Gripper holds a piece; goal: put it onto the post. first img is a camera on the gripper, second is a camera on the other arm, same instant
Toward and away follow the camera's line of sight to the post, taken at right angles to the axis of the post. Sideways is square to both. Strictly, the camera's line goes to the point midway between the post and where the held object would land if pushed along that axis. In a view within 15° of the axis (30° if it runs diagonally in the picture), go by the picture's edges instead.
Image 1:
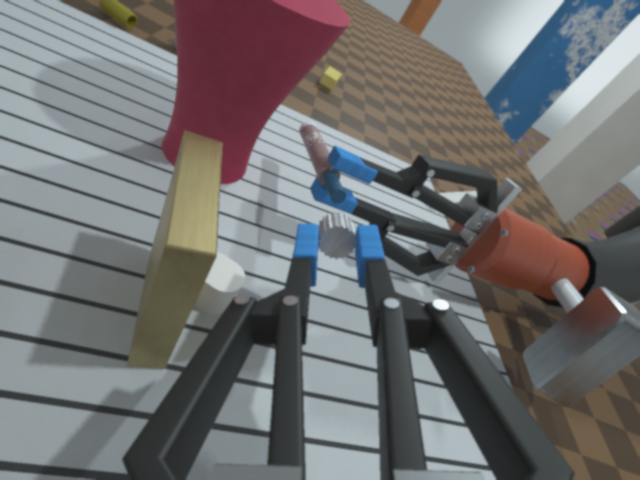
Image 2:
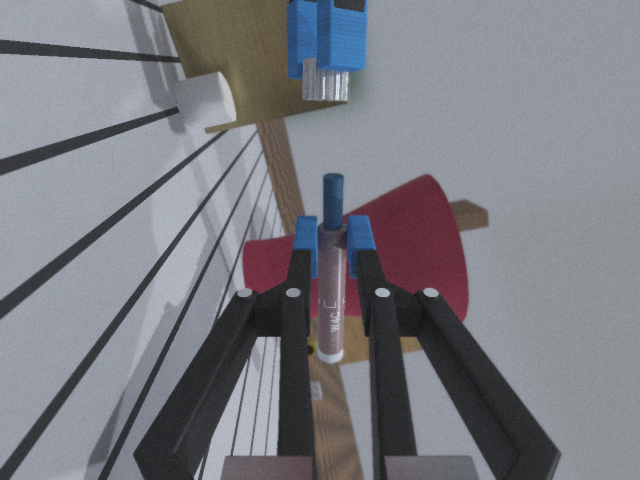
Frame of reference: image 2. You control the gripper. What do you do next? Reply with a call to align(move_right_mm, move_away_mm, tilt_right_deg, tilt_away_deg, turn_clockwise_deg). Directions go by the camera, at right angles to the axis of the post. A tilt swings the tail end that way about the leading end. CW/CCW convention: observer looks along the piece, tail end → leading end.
align(4.0, -7.0, -2, -11, 0)
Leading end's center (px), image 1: (335, 228)
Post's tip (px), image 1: (338, 196)
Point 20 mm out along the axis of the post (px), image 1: (347, 216)
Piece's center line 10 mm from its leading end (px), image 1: (337, 238)
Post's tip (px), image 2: (333, 176)
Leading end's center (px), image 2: (324, 99)
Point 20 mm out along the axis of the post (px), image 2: (334, 126)
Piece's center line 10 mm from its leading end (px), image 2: (325, 71)
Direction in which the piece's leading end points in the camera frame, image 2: [-0.03, 0.95, 0.31]
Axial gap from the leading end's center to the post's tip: 28.6 mm
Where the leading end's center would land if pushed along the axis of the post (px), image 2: (323, 170)
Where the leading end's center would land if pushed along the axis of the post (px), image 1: (323, 198)
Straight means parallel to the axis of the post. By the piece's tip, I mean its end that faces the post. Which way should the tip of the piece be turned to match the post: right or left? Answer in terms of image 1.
Left
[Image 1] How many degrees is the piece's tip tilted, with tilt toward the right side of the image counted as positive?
6°
